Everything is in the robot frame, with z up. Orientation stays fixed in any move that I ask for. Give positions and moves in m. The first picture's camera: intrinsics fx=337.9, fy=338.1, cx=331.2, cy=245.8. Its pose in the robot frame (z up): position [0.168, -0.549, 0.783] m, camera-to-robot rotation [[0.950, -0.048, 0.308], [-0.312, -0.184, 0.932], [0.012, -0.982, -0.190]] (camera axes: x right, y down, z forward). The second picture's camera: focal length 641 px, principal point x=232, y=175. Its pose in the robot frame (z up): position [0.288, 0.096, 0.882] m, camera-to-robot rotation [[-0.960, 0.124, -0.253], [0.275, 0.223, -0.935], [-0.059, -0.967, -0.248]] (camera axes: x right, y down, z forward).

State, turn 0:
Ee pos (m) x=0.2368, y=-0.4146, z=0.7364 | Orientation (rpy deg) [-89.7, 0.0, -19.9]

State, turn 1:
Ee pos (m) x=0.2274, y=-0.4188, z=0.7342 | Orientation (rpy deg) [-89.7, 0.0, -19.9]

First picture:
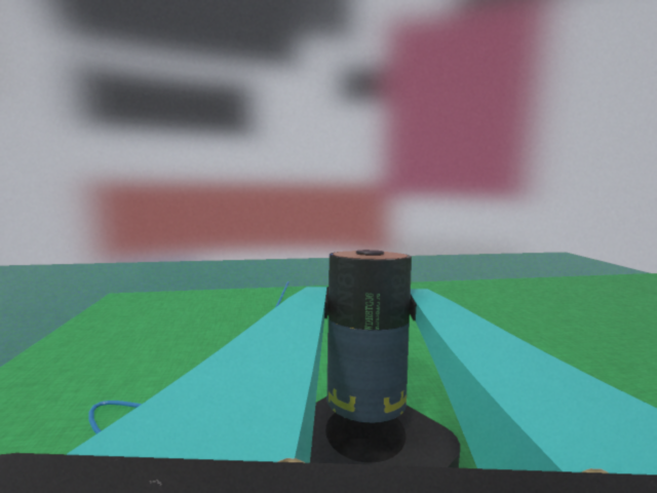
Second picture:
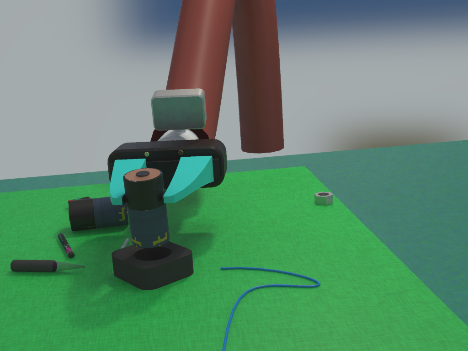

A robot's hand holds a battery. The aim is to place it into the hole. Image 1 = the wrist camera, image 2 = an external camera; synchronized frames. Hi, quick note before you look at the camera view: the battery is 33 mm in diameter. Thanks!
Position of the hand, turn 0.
x=0.2368, y=-0.4146, z=0.7364

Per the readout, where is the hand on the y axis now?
-0.4188 m
